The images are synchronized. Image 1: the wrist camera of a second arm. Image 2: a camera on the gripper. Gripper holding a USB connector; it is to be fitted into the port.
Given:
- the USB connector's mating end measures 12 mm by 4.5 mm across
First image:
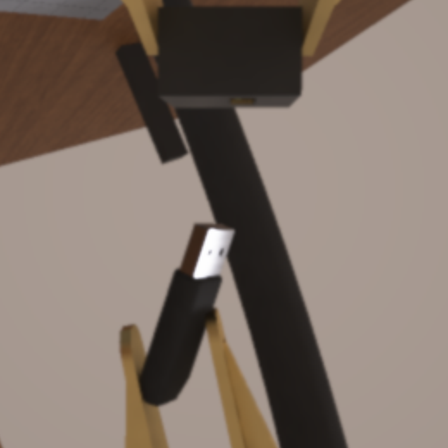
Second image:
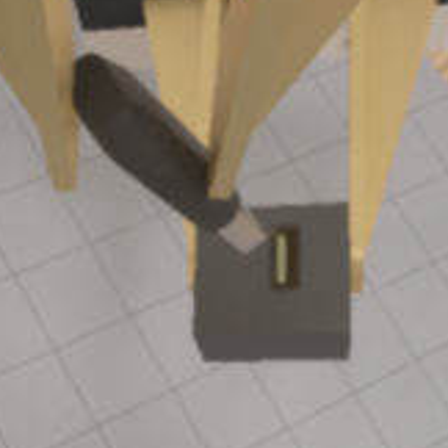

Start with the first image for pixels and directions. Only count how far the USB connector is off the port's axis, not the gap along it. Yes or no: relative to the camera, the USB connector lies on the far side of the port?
Yes

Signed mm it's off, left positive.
6.2 mm

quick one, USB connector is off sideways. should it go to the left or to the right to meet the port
to the right

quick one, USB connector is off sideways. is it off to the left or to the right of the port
to the left

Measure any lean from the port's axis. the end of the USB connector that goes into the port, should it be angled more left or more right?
left

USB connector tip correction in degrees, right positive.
-18.1

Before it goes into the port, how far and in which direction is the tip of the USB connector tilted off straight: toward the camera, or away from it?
2.9° toward the camera
